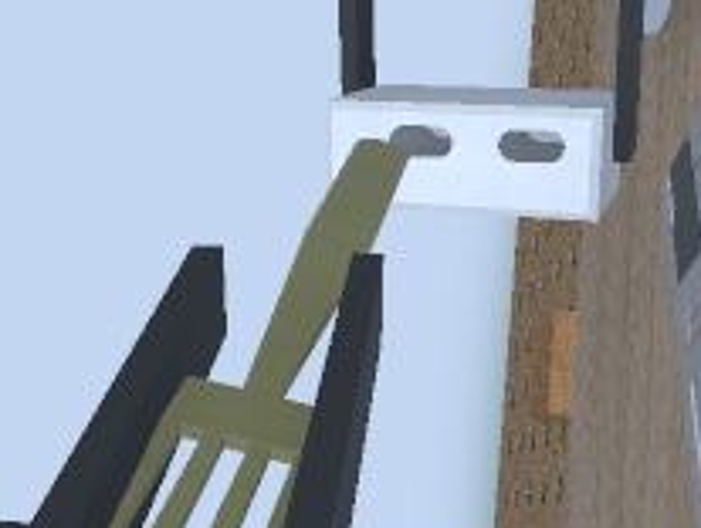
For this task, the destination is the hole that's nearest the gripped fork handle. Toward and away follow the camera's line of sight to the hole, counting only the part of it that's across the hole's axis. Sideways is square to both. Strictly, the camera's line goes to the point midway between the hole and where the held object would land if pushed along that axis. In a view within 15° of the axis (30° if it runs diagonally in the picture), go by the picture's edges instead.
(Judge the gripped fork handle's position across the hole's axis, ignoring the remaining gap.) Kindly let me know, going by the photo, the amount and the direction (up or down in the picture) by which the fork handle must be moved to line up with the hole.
Down, 2.2 mm

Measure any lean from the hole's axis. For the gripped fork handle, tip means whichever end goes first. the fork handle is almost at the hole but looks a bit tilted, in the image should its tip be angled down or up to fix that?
its tip should be angled down.

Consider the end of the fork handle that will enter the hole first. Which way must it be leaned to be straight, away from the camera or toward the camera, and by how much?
Toward the camera, 3°

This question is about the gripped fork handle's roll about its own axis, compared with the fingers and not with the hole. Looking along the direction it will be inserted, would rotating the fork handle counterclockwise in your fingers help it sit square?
Yes

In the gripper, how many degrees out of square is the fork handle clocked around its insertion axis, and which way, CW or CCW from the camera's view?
10° CW

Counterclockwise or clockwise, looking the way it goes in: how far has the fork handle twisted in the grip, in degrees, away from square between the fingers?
clockwise, 10 degrees

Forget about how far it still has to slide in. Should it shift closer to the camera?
Yes

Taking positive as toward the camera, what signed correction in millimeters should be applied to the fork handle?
+1.5 mm

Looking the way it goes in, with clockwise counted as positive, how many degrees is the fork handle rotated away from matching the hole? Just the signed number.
+13
